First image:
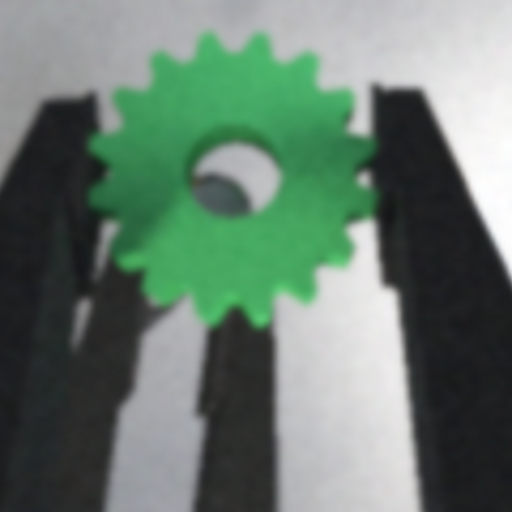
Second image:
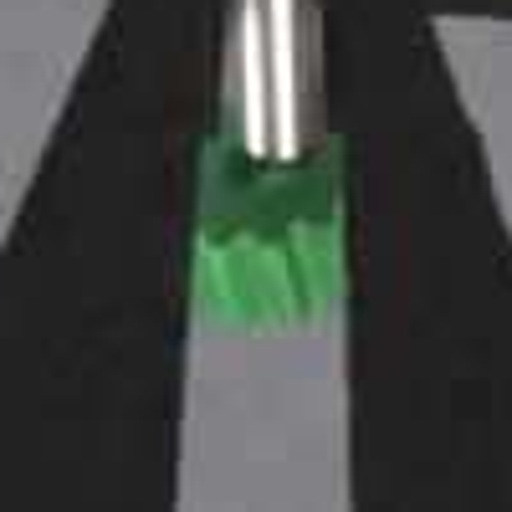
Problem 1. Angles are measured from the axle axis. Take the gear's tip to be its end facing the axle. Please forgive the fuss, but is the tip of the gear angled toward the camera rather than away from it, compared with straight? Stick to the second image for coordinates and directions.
No

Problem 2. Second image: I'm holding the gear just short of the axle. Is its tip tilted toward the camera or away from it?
Away from the camera.

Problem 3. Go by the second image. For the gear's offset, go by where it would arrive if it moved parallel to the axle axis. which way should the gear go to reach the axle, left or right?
right

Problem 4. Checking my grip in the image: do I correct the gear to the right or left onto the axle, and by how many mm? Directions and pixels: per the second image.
Right, 1.5 mm

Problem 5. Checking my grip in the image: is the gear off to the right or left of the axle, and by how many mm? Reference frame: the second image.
Left, 1.5 mm

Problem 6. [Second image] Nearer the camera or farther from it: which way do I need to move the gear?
Nearer the camera.

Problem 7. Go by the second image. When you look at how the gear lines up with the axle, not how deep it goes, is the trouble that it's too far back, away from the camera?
Yes

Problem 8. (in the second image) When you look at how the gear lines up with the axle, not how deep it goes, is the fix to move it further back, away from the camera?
No

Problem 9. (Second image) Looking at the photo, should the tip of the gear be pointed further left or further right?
It should be pointed further right.

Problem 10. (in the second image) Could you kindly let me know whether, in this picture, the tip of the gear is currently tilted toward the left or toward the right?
The tip is tilted toward the left.
